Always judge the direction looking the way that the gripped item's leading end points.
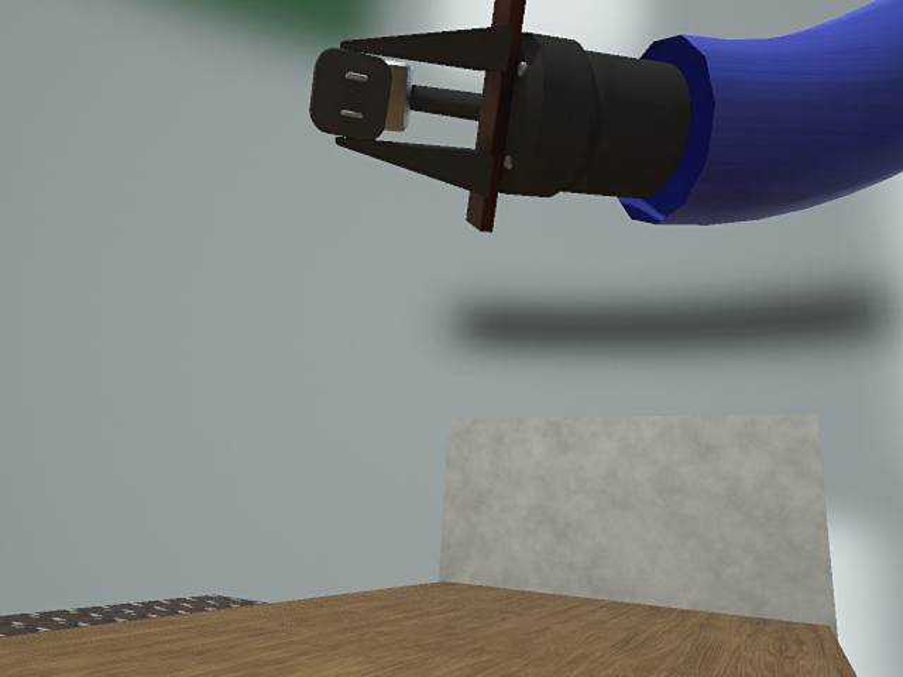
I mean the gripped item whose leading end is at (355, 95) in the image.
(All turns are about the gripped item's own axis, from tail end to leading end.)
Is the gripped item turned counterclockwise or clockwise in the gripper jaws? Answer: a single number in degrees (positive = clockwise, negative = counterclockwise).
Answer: -4
